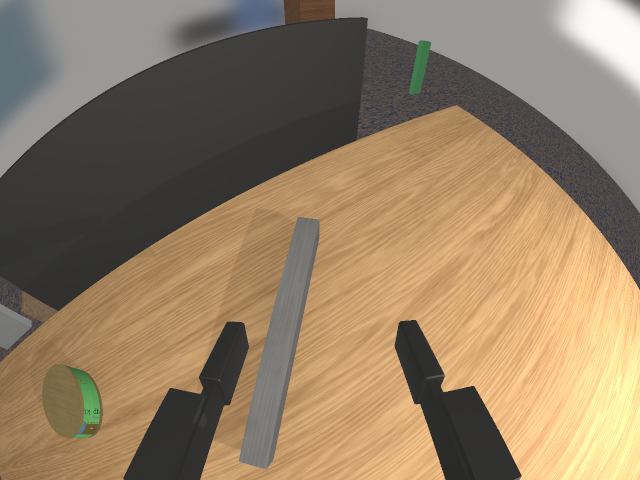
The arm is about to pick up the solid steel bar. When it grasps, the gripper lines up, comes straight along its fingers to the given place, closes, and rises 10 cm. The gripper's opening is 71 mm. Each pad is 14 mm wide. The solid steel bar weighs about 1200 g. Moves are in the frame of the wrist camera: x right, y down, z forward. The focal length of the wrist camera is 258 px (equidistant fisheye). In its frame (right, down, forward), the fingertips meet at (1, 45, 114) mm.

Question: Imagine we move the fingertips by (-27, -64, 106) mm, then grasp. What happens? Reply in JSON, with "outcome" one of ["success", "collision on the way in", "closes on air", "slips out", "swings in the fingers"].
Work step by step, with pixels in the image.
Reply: Open fingertips: (250, 218) and (331, 217)
Their height above the table: 62 mm
Way in: clear.
Between the pads: nothing. They close 33 mm to the side of it.
Answer: {"outcome": "closes on air"}
